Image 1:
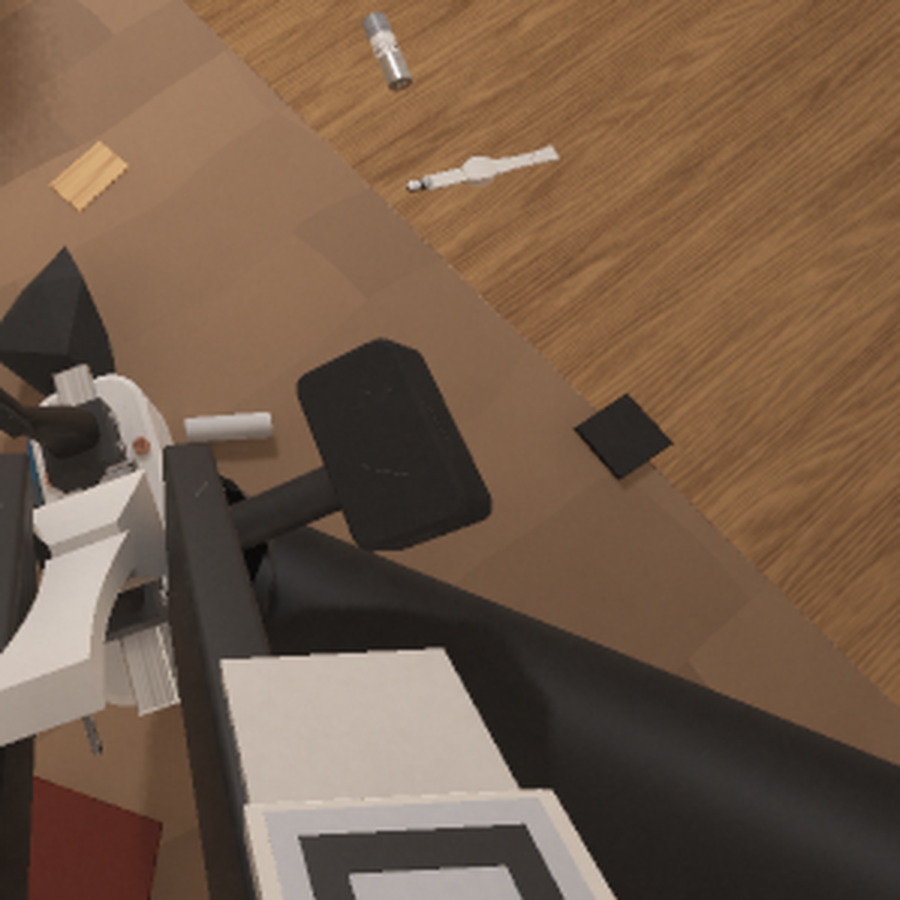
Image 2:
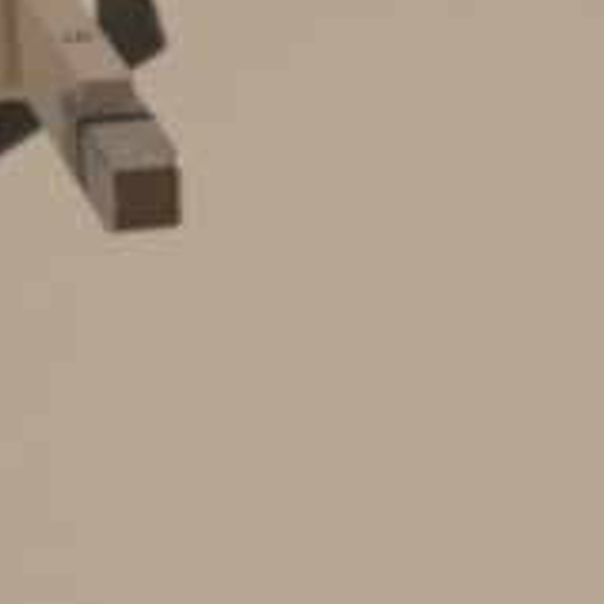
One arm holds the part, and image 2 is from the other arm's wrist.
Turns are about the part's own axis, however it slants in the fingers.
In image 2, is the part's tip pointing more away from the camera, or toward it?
toward
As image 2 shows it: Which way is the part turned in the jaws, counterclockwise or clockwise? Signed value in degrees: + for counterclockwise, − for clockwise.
-16.9
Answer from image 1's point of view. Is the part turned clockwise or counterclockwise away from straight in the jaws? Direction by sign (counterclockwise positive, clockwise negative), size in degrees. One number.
+16.9
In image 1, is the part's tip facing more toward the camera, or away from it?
away
